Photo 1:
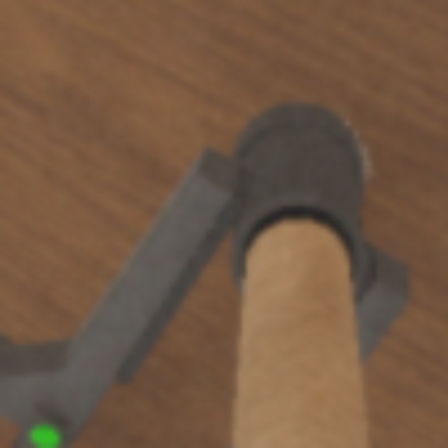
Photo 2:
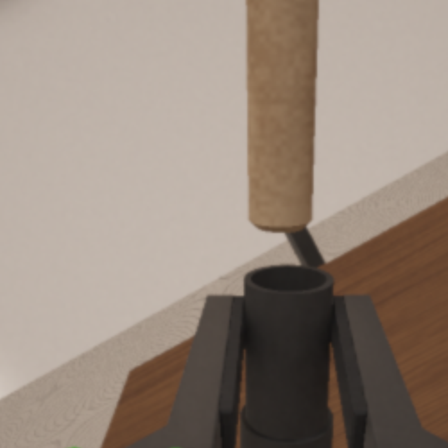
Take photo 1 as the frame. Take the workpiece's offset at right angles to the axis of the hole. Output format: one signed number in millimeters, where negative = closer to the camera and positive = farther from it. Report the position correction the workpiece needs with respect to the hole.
3.4

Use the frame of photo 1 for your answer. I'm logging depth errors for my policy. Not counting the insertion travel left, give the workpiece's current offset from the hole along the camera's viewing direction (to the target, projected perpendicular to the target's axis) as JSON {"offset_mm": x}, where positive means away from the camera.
{"offset_mm": -3.4}

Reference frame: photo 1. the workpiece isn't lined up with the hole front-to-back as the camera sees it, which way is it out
forward, toward the camera
